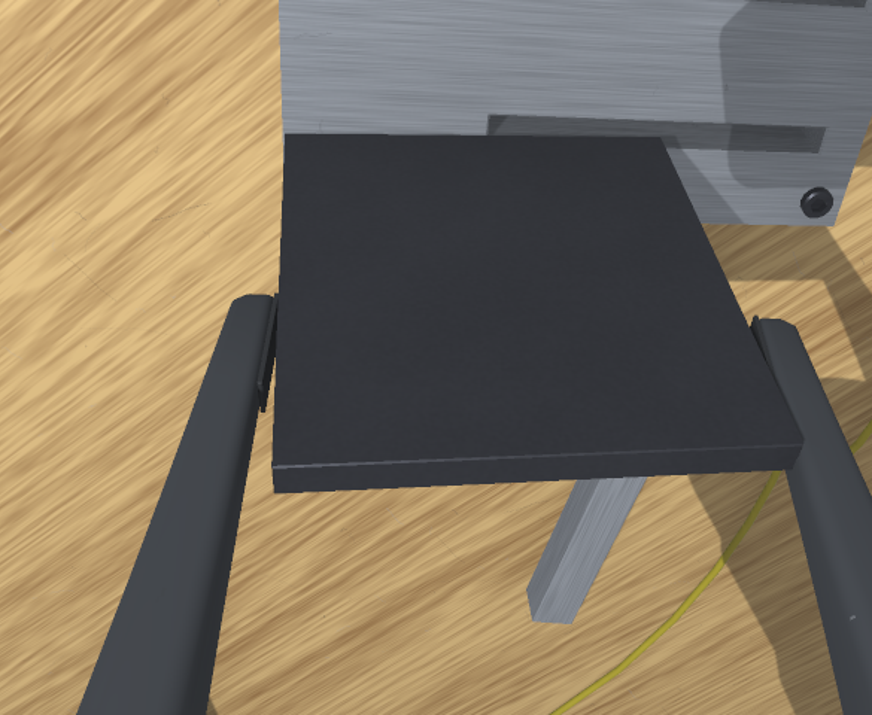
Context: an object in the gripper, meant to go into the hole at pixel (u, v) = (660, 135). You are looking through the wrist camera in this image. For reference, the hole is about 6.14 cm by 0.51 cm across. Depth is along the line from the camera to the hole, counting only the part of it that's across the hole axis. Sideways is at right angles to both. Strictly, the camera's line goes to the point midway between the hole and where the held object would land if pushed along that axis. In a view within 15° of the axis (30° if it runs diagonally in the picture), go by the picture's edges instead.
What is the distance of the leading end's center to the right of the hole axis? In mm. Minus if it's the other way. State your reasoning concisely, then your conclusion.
Leading end at [477, 146], hole at [660, 135]
Gap along the axis ≈ 9.9 mm
Pushed straight in, it lands at [470, 118]
Its miss has a component of 171.6 px left
Scale that way ≈ 5.83 px/mm
Offset = 171.6 / 5.83 = 29.4 mm
Final answer: -29.4

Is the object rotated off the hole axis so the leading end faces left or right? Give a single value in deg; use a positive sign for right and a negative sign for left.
1

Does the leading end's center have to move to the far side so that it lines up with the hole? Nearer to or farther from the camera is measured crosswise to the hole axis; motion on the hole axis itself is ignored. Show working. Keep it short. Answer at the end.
Leading end at [477, 146], hole at [660, 135]
Gap along the axis ≈ 9.9 mm
Pushed straight in, it lands at [470, 118]
Its miss has a component of 87.1 px to the near side
Scale that way ≈ 5.13 px/mm
Offset = 87.1 / 5.13 = 17.0 mm
Final answer: Yes

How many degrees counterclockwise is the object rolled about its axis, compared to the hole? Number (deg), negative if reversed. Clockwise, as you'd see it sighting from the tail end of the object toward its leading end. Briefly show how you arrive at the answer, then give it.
Across its leading end, its midline runs from [285, 145] to [657, 148]
Matched to the hole, that would run from [285, 140] to [657, 152]
So it's rolled about 1° counterclockwise
Final answer: 1

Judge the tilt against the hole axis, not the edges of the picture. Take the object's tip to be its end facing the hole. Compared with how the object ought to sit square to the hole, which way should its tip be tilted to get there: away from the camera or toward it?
Away from the camera

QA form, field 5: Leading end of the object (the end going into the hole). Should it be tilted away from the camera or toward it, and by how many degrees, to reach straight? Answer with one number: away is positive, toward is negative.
2°
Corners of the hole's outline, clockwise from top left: [489, 116], [827, 128], [819, 154], [487, 143]
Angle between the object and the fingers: 7°
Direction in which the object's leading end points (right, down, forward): [-0.15, -0.66, 0.74]
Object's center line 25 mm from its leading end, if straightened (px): [497, 230]
